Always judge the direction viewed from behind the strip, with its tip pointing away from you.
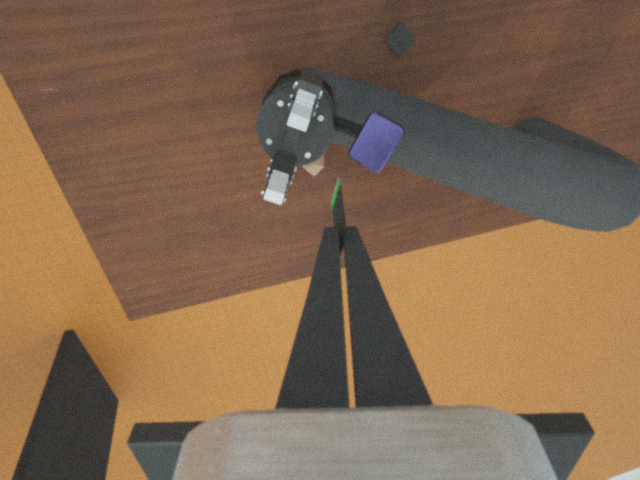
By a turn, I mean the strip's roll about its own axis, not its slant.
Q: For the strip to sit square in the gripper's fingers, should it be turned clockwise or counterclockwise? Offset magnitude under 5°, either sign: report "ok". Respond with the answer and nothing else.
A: Counterclockwise

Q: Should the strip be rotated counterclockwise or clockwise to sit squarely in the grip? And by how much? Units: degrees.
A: Counterclockwise, 17°
